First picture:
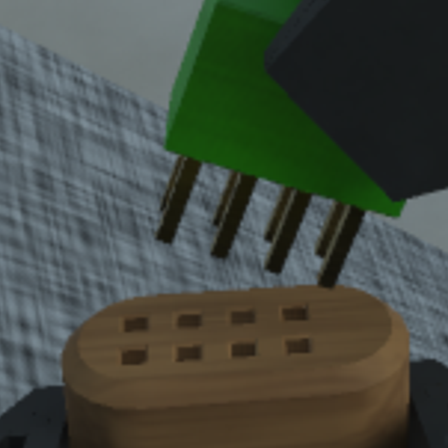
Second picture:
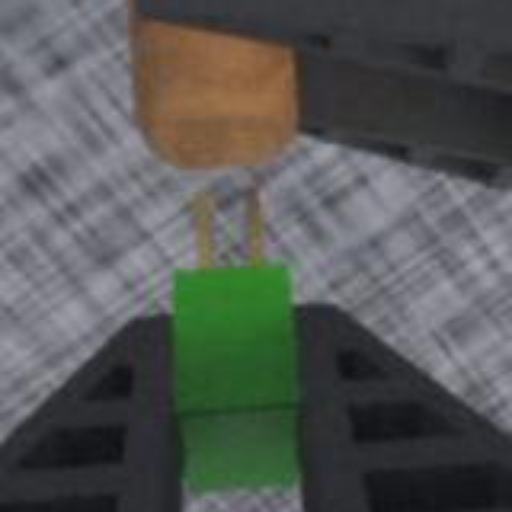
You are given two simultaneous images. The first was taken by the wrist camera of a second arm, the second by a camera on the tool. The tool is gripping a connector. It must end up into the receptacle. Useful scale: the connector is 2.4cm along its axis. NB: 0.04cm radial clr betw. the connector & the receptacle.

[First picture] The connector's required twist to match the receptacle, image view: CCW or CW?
CCW
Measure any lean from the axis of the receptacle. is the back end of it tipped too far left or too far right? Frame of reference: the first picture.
right
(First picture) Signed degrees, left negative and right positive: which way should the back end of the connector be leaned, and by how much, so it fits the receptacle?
-20.9°
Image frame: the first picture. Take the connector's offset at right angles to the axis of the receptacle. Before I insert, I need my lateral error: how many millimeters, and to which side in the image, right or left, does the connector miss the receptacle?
3.2 mm, right
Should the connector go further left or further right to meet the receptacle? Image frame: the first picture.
left
